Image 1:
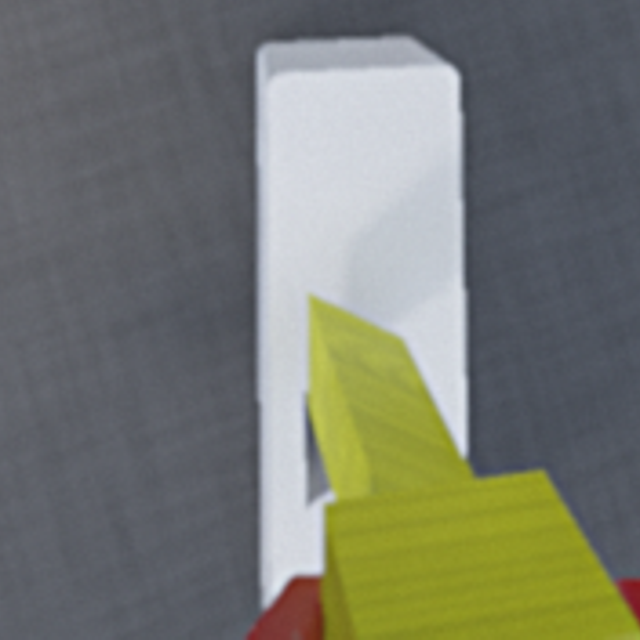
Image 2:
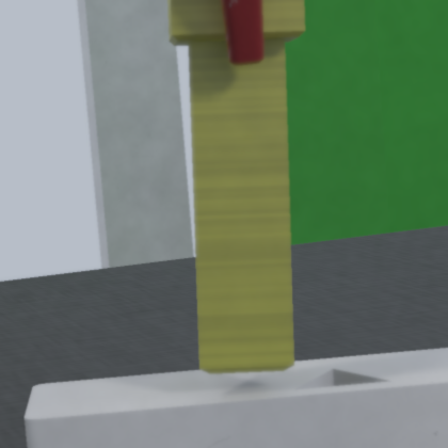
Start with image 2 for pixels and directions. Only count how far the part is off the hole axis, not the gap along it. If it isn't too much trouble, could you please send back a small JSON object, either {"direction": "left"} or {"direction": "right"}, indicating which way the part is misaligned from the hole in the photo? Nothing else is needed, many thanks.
{"direction": "left"}
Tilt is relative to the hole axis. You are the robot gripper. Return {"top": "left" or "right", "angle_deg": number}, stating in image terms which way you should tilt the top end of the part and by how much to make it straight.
{"top": "left", "angle_deg": 2.6}
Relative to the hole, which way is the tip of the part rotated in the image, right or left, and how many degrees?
Left, 2.6 degrees
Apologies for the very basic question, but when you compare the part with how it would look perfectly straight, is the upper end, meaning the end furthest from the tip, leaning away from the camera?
Yes
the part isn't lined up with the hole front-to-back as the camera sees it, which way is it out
forward, toward the camera
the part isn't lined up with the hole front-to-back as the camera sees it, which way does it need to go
back, away from the camera
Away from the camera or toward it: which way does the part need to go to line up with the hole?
away
